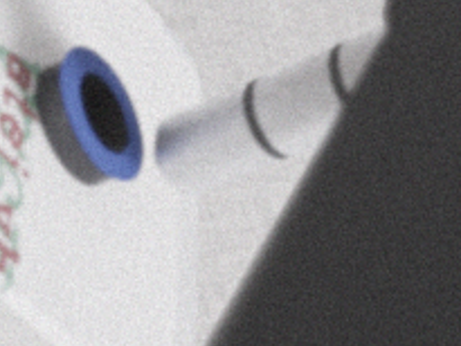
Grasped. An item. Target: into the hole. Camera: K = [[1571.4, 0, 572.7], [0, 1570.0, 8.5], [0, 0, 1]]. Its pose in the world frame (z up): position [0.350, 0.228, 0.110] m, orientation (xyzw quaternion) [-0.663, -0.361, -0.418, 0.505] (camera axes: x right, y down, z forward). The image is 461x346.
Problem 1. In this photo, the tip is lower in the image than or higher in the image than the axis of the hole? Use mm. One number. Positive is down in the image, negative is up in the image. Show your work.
Tip at (171, 159), hole at (104, 113)
Gap along the axis ≈ 1.7 mm
Pushed straight in, it lands at (151, 168)
Its miss has a component of 68.4 px down in the image
Scale that way ≈ 13.28 px/mm
Offset = 68.4 / 13.28 = 5.2 mm
Final answer: 5.2

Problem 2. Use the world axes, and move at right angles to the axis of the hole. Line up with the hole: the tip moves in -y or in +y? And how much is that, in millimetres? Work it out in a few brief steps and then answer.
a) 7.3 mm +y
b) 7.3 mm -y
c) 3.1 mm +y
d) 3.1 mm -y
Move down in the image ≈ -5.2 mm, along [0.99, -0.16, 0.00]
Move away from the camera ≈ -4.0 mm, along [0.16, 0.99, 0.00]
y: -5.2 × -0.16 + -4.0 × 0.99 = -3.1 mm
Final answer: d

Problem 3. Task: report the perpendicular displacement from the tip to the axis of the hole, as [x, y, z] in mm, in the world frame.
[-5.7, -3.1, 0.0]

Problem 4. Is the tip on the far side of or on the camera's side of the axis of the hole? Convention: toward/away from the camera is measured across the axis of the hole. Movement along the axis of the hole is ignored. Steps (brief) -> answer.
Tip at (171, 159), hole at (104, 113)
Gap along the axis ≈ 1.7 mm
Pushed straight in, it lands at (151, 168)
Its miss has a component of 23.0 px away from the camera
Scale that way ≈ 5.74 px/mm
Offset = 23.0 / 5.74 = 4.0 mm
Final answer: far side

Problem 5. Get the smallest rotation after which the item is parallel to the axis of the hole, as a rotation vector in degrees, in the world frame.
[-9, 2, 0]

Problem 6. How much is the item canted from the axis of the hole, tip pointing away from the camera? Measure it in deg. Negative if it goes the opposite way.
10

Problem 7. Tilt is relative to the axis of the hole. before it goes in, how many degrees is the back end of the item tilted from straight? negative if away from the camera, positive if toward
+10°

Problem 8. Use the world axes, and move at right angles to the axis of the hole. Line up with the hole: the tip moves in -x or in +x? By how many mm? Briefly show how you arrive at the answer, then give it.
Move down in the image ≈ -5.2 mm, along [0.99, -0.16, 0.00]
Move away from the camera ≈ -4.0 mm, along [0.16, 0.99, 0.00]
x: -5.2 × 0.99 + -4.0 × 0.16 = -5.8 mm
Final answer: 5.8 mm -x

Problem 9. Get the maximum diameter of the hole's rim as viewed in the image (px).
89

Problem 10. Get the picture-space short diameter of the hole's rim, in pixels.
39

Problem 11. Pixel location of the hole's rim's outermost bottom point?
(121, 154)

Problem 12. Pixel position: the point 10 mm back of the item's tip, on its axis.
(279, 115)

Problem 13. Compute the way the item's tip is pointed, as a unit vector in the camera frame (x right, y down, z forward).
[-0.88, 0.36, 0.30]

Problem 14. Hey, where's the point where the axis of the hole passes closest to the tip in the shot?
(124, 104)
